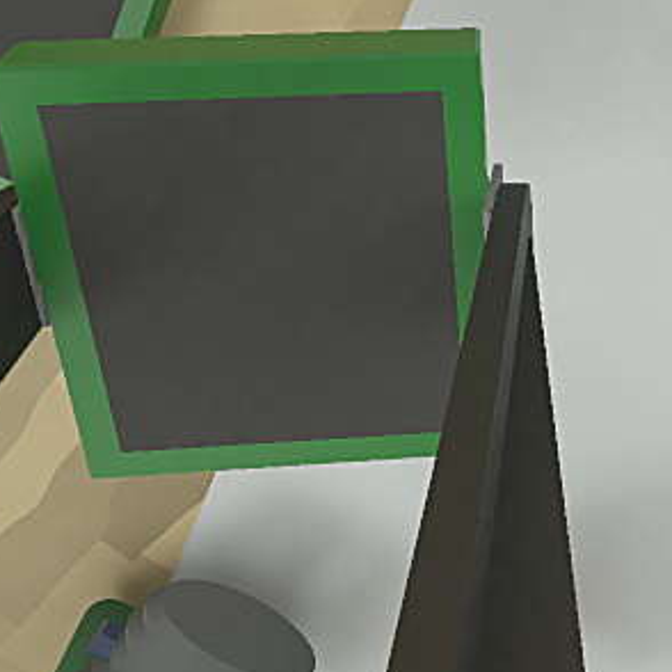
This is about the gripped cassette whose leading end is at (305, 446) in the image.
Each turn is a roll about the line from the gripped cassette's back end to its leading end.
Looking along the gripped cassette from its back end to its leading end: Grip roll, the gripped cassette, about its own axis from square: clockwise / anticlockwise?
anticlockwise
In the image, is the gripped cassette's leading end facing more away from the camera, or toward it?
away
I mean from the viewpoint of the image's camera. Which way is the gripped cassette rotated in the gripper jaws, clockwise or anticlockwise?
anticlockwise
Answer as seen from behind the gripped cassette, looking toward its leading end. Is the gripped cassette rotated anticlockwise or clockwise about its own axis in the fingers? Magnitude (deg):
anticlockwise, 6°
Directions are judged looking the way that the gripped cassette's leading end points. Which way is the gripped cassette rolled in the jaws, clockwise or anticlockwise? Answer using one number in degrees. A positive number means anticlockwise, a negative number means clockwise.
6
